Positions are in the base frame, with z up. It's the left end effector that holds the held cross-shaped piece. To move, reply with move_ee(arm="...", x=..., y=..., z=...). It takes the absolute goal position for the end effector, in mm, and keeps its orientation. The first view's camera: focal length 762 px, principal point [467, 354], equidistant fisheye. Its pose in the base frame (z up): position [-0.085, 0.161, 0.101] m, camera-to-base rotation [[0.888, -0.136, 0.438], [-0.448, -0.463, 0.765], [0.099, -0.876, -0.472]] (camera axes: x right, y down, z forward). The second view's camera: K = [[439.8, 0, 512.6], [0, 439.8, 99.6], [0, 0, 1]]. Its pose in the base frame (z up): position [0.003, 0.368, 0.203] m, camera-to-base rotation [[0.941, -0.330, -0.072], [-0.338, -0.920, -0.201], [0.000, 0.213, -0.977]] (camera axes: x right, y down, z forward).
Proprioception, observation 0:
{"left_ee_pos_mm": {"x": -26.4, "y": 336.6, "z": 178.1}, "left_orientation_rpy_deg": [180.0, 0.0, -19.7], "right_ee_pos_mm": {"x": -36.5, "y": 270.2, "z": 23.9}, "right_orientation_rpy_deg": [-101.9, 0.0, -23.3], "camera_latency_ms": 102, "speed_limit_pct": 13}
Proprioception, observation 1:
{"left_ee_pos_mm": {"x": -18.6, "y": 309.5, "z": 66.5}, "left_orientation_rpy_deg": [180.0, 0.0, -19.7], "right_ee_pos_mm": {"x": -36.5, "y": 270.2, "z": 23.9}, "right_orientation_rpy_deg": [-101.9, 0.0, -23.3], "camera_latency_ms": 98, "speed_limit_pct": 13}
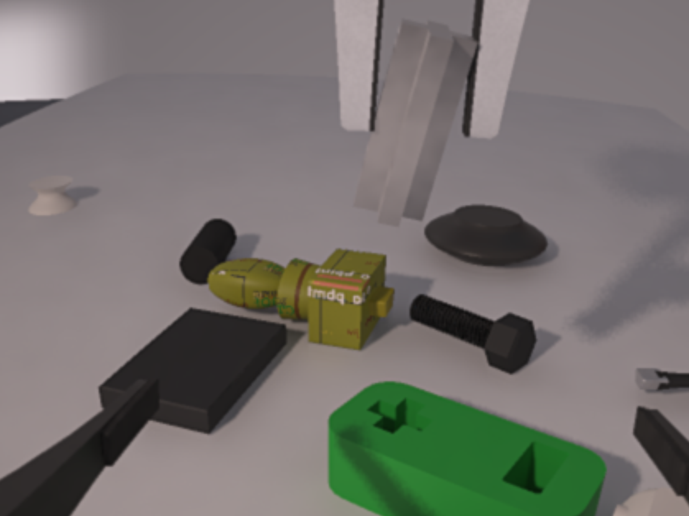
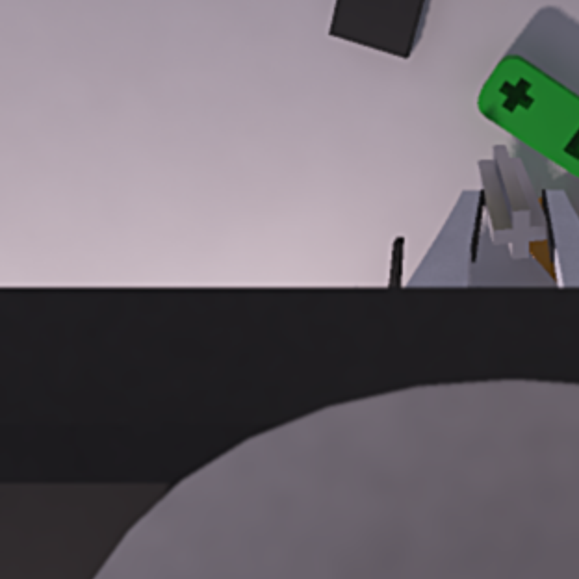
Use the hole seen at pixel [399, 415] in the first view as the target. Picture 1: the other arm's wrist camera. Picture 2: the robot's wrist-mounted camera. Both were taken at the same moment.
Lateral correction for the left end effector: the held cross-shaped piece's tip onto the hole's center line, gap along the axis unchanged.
move_ee(arm="left", x=-7.4, y=319.5, z=66.5)

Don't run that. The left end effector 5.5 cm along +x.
move_ee(arm="left", x=36.4, y=309.5, z=66.5)

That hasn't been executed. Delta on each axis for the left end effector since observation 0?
{"x": 7.8, "y": -27.1, "z": -111.6}
